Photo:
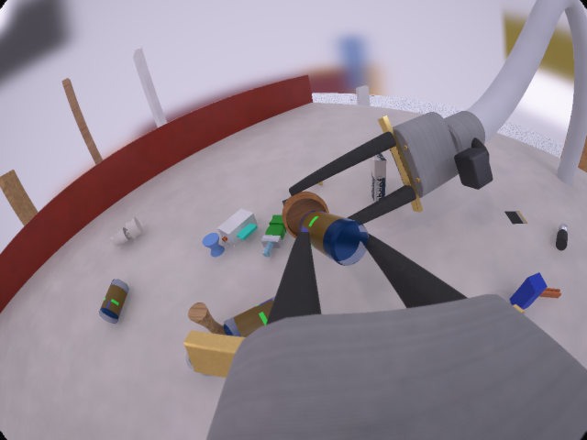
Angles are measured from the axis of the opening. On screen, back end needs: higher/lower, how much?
Lower, 3°

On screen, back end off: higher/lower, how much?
Higher, 3°

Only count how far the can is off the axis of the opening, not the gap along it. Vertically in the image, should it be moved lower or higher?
Higher

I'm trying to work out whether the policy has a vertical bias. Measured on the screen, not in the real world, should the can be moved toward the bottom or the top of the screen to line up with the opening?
Top

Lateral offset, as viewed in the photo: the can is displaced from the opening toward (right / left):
Right

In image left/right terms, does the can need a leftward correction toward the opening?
Yes

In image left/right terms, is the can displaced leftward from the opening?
No

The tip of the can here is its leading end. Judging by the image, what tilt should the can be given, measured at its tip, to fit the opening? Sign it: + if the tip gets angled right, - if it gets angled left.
17°

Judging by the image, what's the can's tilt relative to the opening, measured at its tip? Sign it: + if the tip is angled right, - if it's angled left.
-17°
